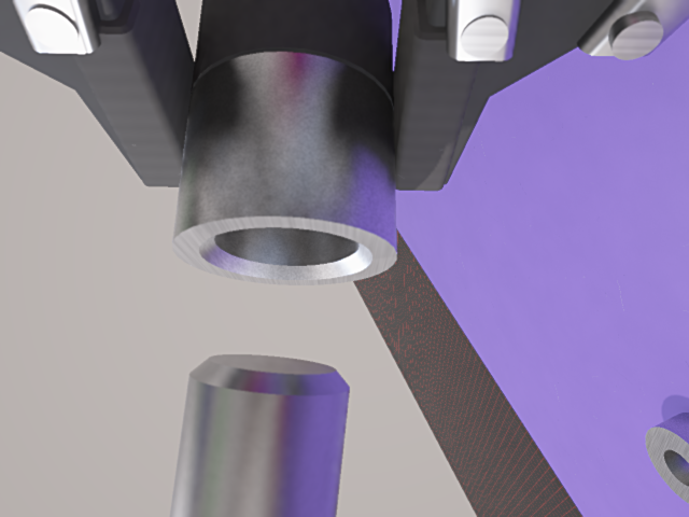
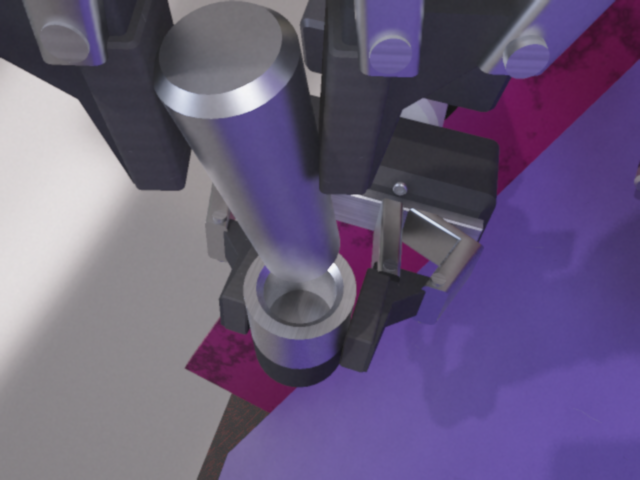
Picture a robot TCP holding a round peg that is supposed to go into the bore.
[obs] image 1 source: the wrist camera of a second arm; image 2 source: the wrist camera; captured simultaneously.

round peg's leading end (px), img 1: (273, 363)
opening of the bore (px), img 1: (287, 258)
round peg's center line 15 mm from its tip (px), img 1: (257, 494)
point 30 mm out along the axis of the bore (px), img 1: (274, 508)
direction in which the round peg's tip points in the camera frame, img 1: [0.11, -0.99, 0.10]
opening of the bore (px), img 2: (300, 286)
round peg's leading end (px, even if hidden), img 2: (301, 247)
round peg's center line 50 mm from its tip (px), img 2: (245, 108)
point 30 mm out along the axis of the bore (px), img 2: (300, 216)
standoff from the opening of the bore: 14 mm
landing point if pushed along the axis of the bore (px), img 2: (301, 276)
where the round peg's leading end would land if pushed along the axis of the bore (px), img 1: (279, 251)

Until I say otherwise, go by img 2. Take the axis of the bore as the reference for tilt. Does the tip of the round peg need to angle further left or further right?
Further left

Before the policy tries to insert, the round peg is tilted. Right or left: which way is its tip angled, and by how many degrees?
Right, 9 degrees

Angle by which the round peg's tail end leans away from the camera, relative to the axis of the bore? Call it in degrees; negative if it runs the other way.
-10

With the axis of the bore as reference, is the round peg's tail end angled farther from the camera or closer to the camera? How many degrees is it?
closer, 10°

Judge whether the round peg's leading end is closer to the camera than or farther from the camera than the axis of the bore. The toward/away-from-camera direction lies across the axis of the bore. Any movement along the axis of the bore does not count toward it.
farther
